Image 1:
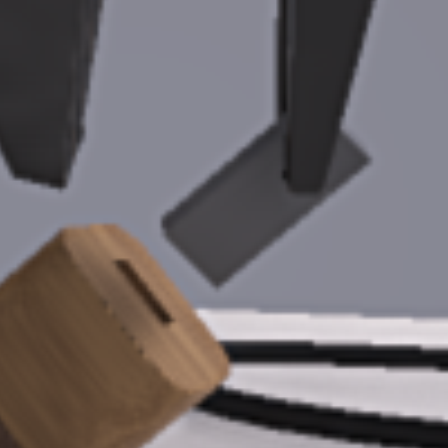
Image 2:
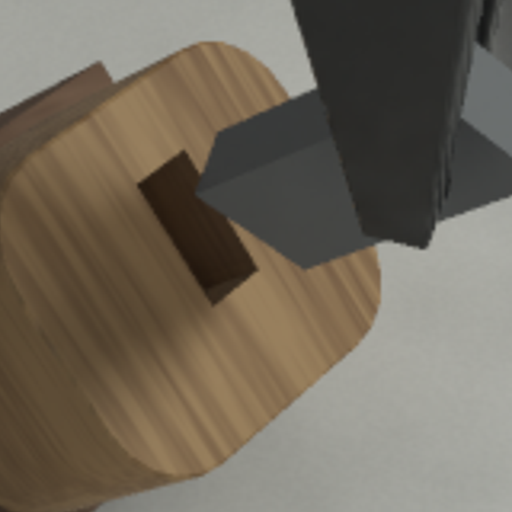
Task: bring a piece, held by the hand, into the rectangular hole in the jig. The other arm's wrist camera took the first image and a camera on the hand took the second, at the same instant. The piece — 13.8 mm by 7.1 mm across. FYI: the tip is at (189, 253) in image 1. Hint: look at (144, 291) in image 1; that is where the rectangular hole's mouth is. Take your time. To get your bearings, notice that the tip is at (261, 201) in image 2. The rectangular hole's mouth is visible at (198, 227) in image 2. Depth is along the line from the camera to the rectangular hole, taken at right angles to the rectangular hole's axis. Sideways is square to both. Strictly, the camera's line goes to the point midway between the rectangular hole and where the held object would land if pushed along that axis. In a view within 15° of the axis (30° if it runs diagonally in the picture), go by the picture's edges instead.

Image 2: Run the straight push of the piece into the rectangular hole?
Not yet. Twist the piece 28 deg clockwise, as seen from its rear end. Then slide it straight in.
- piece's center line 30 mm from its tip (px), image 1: (323, 140)
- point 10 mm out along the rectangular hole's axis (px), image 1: (187, 255)
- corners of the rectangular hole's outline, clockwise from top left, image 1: (112, 261), (126, 258), (175, 322), (163, 325)
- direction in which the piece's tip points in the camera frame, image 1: [-0.74, 0.63, 0.25]
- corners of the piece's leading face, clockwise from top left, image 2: (217, 131), (325, 208), (304, 270), (194, 194)
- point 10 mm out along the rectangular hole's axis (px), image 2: (259, 203)
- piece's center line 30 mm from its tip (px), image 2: (469, 118)
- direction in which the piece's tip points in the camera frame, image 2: [-0.65, 0.12, 0.75]
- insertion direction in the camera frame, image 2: [-0.65, 0.12, 0.75]
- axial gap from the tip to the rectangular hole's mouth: 10.4 mm
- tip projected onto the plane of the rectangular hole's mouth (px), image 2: (198, 227)
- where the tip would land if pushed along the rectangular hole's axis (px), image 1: (144, 291)
